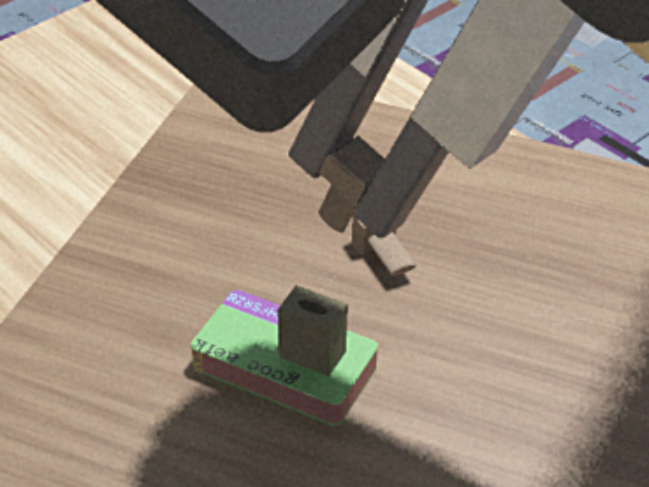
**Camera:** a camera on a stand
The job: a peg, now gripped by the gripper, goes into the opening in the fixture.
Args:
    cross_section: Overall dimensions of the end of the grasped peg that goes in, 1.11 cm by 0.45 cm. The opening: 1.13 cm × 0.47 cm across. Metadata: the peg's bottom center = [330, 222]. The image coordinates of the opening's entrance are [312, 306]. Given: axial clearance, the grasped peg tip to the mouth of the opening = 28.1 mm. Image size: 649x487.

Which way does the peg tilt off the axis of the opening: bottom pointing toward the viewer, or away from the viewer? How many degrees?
8 deg away
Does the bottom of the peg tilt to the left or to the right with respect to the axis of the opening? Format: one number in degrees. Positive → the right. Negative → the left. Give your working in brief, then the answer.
Bottom at [330, 222]
30 mm back along its center line: [361, 160]
If it were straight, that would be at [332, 147]
The difference has a component of 29.4 px to the right
At about 3.3 px/mm, that's 29.4 / 3.3 = 8.9 mm
Its top leans asin(8.9 / 30) = 17° that way, so its bottom points to the left
Answer: -17
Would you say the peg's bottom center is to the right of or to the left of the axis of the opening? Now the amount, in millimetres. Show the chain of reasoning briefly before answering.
Bottom at [330, 222], opening at [312, 306]
Gap along the axis ≈ 28.1 mm
Pushed straight in, it lands at [329, 284]
Its miss has a component of 16.4 px to the right
Scale that way ≈ 2.95 px/mm
Offset = 16.4 / 2.95 = 5.6 mm
Answer: 5.6 mm right
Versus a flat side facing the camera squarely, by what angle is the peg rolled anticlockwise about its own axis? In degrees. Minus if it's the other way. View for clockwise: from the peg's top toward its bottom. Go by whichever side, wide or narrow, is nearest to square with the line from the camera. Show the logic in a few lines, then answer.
Across its bottom, its midline runs from [320, 212] to [341, 232]
Square to the camera, that would run from [317, 215] to [344, 229]
So it's rolled about 21° clockwise
Answer: -21
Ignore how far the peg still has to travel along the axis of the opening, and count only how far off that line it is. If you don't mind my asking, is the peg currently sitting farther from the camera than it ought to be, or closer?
farther
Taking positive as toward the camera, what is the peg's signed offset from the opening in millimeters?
-10.6 mm
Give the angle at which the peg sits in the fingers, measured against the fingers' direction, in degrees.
7
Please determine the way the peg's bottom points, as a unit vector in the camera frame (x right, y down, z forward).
[-0.28, 0.49, 0.82]
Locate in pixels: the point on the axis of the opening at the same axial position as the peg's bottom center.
[313, 244]
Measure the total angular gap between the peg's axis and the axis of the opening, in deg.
19
